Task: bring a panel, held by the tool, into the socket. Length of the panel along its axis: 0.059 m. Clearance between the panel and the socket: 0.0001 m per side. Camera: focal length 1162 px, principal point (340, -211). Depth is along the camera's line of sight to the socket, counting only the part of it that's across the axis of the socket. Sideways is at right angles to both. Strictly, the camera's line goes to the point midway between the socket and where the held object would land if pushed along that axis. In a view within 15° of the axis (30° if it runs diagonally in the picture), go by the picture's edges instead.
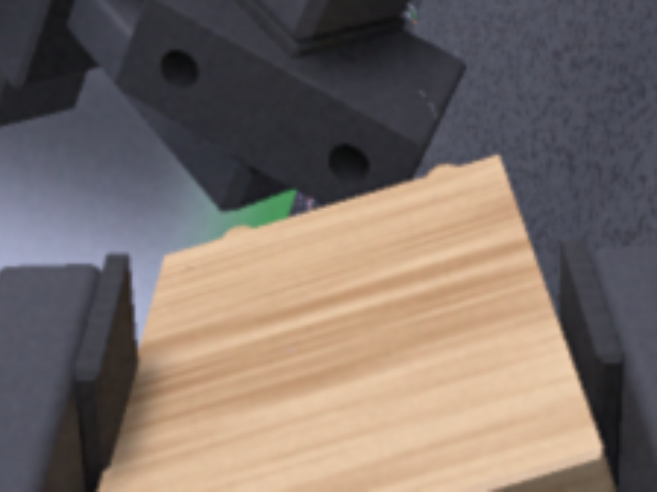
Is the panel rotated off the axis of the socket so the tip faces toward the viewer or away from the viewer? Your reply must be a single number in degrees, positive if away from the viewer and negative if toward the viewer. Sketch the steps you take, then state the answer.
Tip at (344, 215)
30 mm back along its center line: (349, 361)
If it were straight, that would be at (247, 390)
The difference has a component of 69.1 px toward the viewer
At about 8.04 px/mm, that's 69.1 / 8.04 = 8.6 mm
Its tail end leans asin(8.6 / 30) = 17° that way, so its tip points away from the viewer
Answer: 17
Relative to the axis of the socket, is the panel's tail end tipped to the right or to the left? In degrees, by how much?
Right, 12°
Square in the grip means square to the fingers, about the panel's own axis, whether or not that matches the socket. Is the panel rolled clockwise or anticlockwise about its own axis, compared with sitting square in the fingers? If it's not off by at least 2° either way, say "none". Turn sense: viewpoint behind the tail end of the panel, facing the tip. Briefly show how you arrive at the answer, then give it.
Across its tip, its midline runs from (222, 251) to (467, 178)
Square in the fingers, that would run from (216, 219) to (472, 211)
So it's rolled about 16° anticlockwise
Answer: Anticlockwise
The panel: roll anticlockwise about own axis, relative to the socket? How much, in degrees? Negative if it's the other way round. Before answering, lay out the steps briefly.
Across its tip, its midline runs from (222, 251) to (467, 178)
Matched to the socket, that would run from (226, 167) to (462, 262)
So it's rolled about 40° anticlockwise
Answer: 40
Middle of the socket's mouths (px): (262, 115)
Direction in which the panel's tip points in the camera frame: [-0.01, -0.10, 1.00]
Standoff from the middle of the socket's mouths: 10.2 mm
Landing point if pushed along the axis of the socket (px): (369, 170)
